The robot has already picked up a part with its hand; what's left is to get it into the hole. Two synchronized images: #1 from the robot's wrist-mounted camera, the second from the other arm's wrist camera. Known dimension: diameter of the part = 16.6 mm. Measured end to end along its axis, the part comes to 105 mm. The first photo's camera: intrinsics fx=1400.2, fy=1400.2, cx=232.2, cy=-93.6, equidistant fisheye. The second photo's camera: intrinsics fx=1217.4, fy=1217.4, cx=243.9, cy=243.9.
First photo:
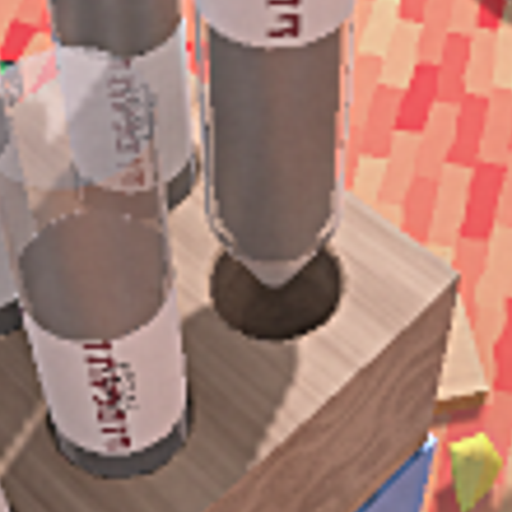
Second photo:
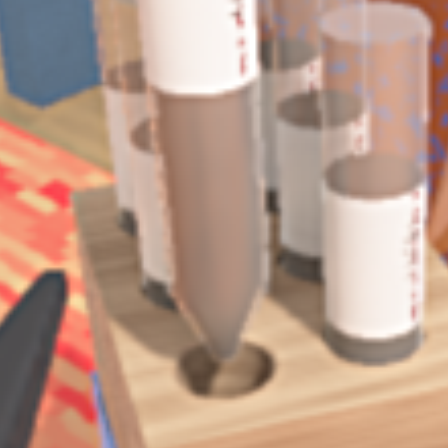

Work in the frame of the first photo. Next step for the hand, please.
It's lined up and straight, so guide it straight in.
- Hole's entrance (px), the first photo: [275, 282]
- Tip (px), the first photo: [273, 272]
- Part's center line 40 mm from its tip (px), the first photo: [274, 69]
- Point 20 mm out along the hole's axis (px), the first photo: [275, 191]
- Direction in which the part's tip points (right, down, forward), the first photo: [0.02, 0.74, 0.67]
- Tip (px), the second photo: [225, 355]
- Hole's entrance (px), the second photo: [224, 365]
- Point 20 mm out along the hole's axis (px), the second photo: [216, 267]
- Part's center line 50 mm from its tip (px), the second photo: [203, 87]
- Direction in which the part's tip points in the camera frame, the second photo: [0.06, 0.85, 0.52]
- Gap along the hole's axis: 2.0 mm
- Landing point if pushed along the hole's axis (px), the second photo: [225, 365]
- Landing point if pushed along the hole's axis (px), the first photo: [273, 280]

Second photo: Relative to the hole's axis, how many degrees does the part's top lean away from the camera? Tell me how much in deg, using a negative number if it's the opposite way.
0

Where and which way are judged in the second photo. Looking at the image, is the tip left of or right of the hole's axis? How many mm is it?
Right, 0.3 mm
